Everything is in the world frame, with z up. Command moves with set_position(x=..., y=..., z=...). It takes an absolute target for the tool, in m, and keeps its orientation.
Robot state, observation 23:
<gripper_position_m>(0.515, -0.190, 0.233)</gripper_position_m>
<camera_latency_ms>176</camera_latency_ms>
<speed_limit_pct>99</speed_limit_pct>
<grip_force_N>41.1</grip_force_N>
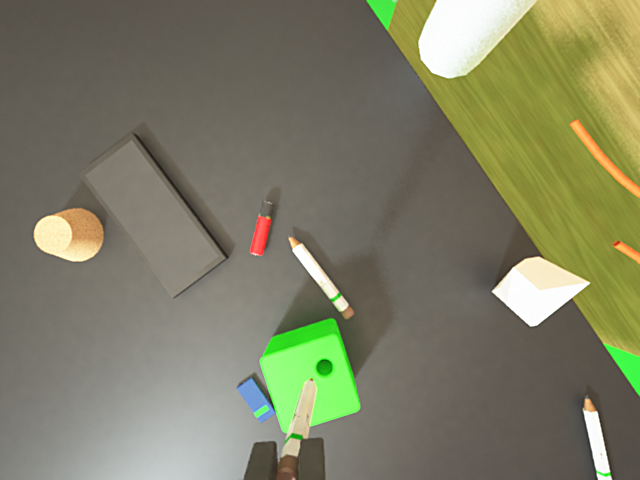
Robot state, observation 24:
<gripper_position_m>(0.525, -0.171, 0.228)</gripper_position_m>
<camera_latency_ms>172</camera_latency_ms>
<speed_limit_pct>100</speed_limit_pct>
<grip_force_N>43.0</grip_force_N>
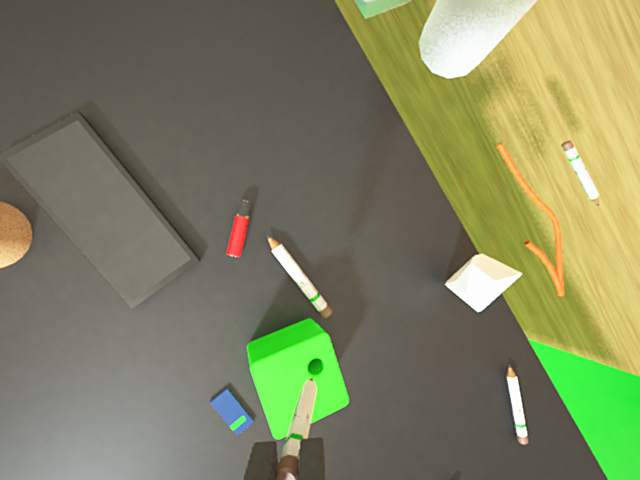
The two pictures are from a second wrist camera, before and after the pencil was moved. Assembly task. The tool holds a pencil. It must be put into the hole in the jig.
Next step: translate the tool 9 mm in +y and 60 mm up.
set_position(x=0.525, y=-0.162, z=0.288)
